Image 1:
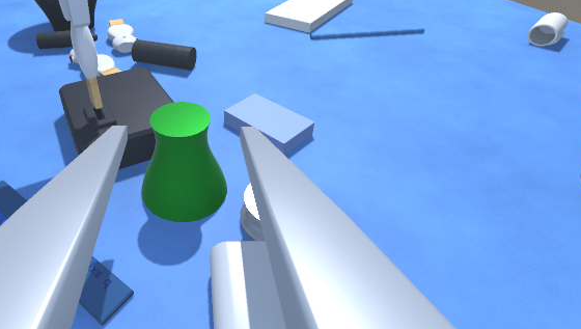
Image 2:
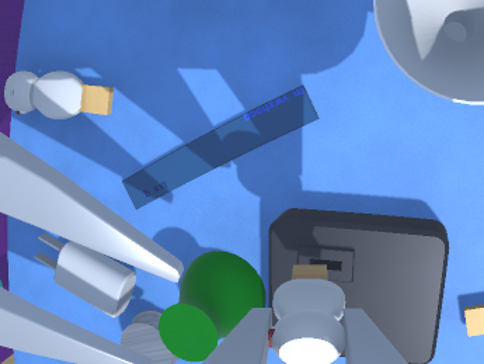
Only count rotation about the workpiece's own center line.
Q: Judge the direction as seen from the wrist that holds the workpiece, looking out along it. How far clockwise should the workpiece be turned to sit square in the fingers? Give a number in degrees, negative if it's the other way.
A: 0

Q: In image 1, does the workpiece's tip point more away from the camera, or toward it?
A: Away

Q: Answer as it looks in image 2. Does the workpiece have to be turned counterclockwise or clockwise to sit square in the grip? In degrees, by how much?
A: 0 deg

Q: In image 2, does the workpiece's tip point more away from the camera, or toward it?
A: Away

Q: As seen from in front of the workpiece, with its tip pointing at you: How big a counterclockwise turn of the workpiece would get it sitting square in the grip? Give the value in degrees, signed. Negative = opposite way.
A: 0
